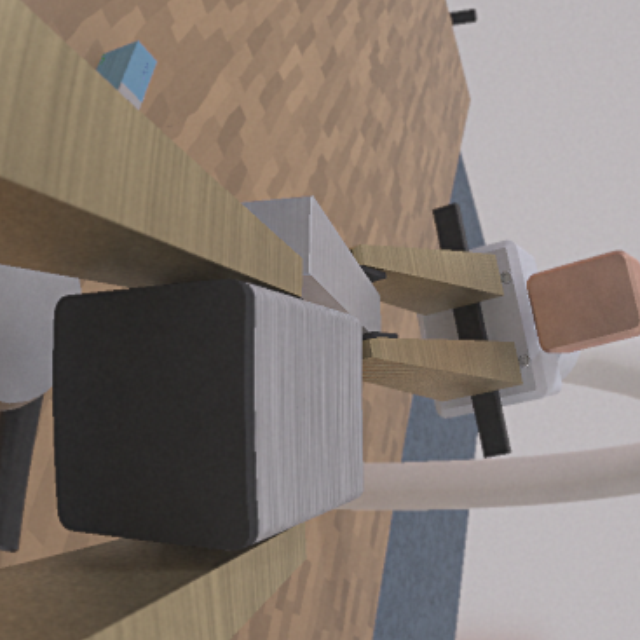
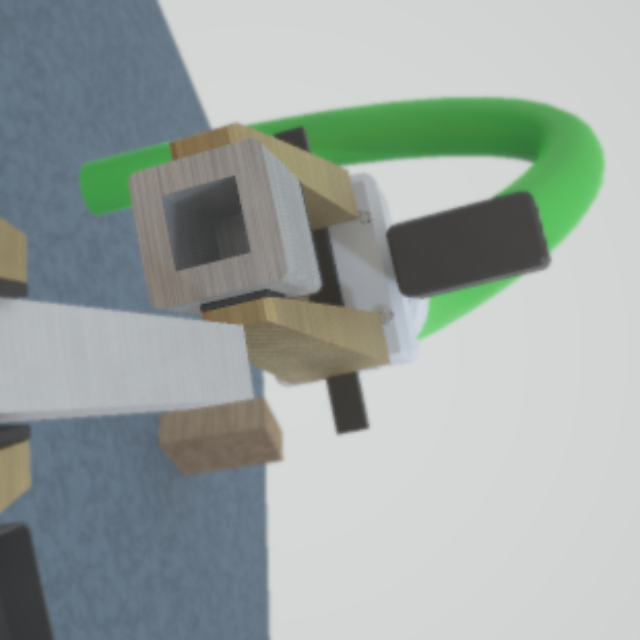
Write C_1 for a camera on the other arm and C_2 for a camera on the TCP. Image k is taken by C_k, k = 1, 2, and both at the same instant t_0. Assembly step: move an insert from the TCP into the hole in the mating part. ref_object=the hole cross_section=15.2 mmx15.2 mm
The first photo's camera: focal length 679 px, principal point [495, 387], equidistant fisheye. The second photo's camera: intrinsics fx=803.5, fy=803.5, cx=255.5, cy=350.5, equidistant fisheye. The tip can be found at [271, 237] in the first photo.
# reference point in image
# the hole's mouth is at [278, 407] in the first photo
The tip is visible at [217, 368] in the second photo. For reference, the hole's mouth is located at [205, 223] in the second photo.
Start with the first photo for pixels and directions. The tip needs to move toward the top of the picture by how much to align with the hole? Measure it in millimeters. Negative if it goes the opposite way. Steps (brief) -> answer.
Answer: Tip at [271, 237], hole at [278, 407]
Gap along the axis ≈ 1.6 mm
Pushed straight in, it lands at [266, 235]
Its miss has a component of 167.2 px toward the top of the picture
Scale that way ≈ 6.47 px/mm
Offset = 167.2 / 6.47 = 25.8 mm
Answer: -25.8

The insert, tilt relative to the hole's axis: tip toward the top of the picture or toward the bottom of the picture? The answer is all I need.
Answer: up

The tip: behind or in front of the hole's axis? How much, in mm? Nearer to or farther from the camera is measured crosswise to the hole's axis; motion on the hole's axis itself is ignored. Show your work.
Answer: The first photo: tip at [271, 237], hole at [278, 407]
The second photo: tip at [217, 368], hole at [205, 223]
Let g be the gap along the axis, d the offset away from the first photo's camera, and s the offset downward in the first photo
s ≈ -25.8 mm
In the first photo it looks -0.5 mm out along the axis: 0.45 g - 0.86 d - 0.24 s = -0.5
In the second photo it looks -13.2 mm out along the axis: 0.36 g + 0.58 d + 0.73 s = -13.2
Solving: g = 1.7 mm, d = 8.7 mm
Answer: behind, 8.7 mm

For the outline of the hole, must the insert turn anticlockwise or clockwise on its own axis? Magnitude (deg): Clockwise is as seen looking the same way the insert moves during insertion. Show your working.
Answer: Across its tip, its midline runs from [233, 240] to [311, 234]
Matched to the hole, that would run from [233, 239] to [311, 235]
So it's rolled about 2° clockwise
Answer: anticlockwise, 2 degrees

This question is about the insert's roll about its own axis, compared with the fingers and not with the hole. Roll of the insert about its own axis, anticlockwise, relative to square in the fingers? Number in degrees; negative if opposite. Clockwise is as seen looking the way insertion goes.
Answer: 10

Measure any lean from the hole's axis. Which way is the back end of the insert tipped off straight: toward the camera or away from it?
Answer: The back end is tipped away from the camera.

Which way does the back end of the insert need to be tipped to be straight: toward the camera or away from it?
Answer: The back end needs to be tipped toward the camera.
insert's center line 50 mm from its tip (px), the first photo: [333, 298]
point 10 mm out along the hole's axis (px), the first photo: [305, 406]
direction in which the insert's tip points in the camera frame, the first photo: [0.03, -0.07, -1.00]
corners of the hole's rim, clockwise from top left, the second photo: [161, 195], [235, 175], [250, 252], [175, 271]
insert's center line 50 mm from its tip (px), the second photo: [33, 365]
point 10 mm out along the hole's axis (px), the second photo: [186, 215]
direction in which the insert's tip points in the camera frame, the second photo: [0.44, 0.03, 0.90]
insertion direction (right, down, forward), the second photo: [0.26, 0.00, 0.96]
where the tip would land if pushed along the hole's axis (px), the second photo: [220, 367]

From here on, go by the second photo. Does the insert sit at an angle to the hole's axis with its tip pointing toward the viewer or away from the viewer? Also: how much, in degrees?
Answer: toward, 11 degrees

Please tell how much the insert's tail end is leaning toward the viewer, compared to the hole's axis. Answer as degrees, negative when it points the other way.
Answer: -11
